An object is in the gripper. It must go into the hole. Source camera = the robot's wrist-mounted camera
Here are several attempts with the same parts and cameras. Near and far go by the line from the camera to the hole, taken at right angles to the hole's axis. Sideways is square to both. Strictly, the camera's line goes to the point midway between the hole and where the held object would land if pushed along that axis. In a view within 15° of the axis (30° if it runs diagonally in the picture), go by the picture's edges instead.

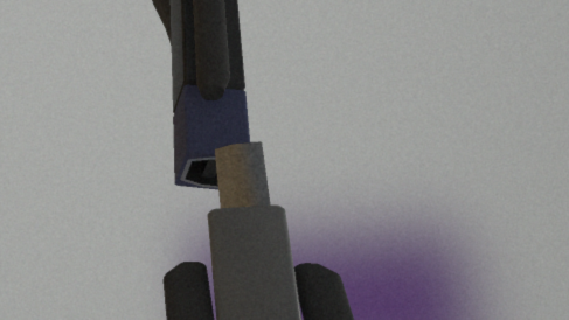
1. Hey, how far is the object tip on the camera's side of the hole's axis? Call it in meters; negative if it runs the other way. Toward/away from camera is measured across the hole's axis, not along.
0.0060

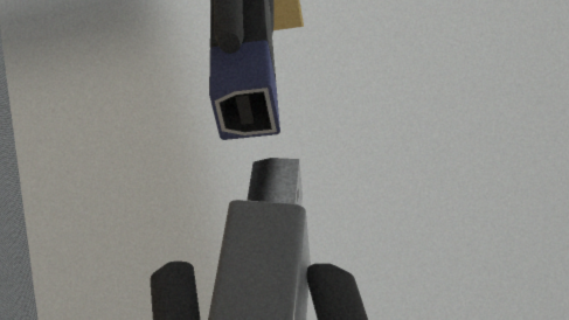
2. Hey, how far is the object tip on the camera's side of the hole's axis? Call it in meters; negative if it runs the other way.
-0.0013

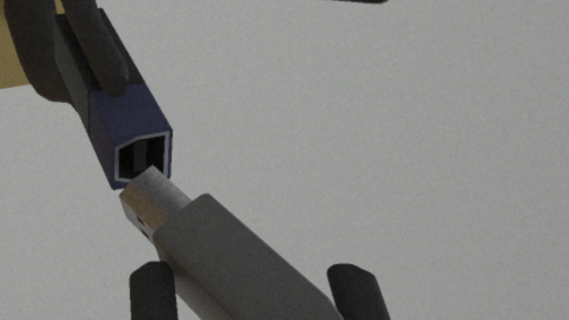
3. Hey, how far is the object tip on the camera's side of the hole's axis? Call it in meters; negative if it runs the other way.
-0.0010

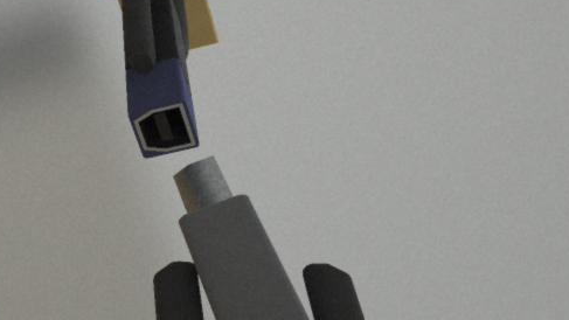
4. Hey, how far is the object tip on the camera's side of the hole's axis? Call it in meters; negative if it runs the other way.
0.0021

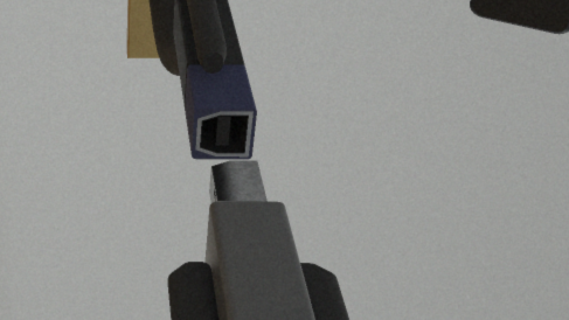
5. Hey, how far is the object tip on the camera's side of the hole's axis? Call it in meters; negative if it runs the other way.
0.0000

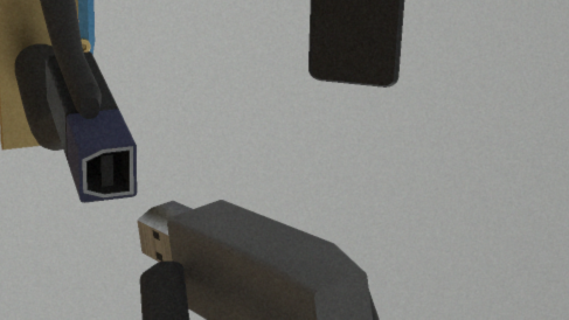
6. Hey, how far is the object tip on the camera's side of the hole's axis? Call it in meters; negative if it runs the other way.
-0.0028

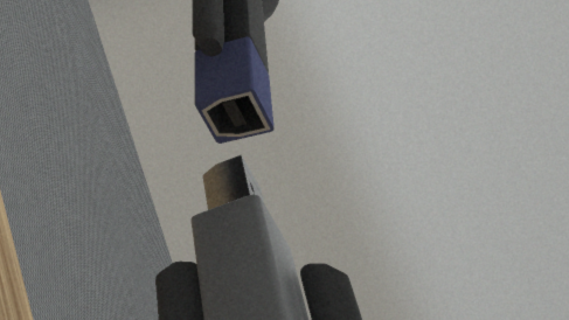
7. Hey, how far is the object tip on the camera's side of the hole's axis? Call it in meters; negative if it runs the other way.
-0.0009

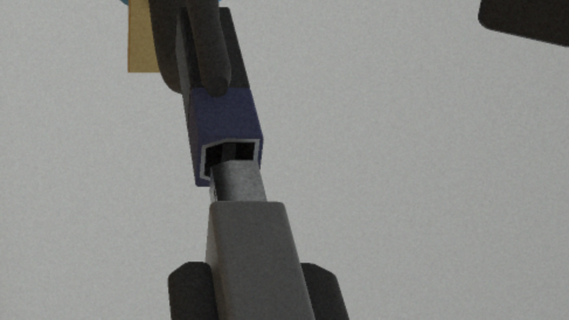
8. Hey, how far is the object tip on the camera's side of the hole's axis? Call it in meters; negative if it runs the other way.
0.0001
